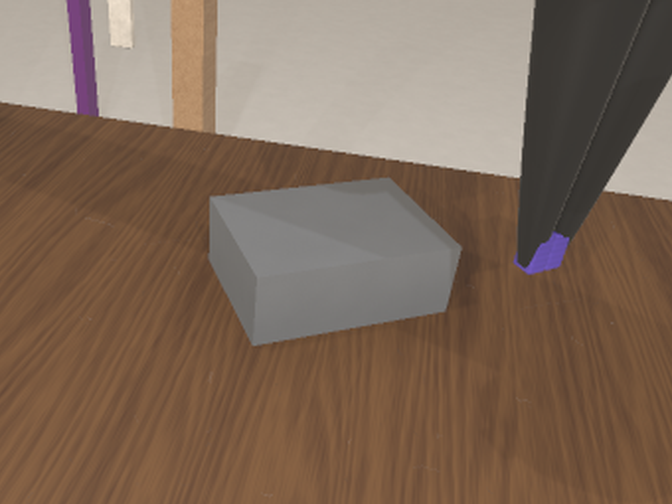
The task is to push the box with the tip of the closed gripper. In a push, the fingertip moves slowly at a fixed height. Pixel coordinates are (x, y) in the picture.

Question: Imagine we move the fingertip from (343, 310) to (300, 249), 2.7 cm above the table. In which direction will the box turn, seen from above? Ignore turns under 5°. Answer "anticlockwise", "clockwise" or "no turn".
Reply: clockwise
